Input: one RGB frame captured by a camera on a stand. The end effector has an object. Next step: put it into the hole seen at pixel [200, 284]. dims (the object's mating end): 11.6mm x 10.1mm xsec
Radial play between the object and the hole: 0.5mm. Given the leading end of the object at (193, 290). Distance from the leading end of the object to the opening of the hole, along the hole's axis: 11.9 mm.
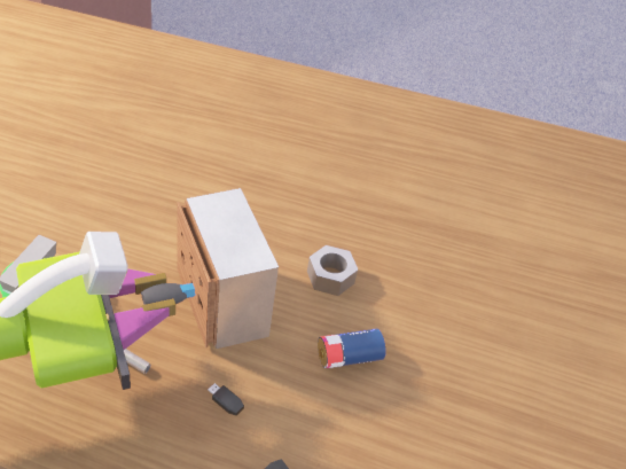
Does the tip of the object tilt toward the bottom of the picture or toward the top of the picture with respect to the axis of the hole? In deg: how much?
2° down
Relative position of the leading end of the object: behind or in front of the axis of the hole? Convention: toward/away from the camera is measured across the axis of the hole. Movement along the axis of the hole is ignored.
In front
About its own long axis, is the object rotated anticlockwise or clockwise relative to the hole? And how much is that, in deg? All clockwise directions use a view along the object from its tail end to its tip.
Hard to tell from this view: somewhere between 18° clockwise and 18° anticlockwise. I'd look again from closer, or from another side.
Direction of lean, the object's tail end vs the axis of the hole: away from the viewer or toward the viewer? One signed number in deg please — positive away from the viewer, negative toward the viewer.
-4
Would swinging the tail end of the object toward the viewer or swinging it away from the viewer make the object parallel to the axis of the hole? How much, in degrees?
4° away
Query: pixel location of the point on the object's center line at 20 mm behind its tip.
(168, 294)
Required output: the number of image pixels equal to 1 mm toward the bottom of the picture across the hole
1.3
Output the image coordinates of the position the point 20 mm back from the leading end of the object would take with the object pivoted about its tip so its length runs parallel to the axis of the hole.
(167, 295)
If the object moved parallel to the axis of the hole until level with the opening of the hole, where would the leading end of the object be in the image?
(208, 286)
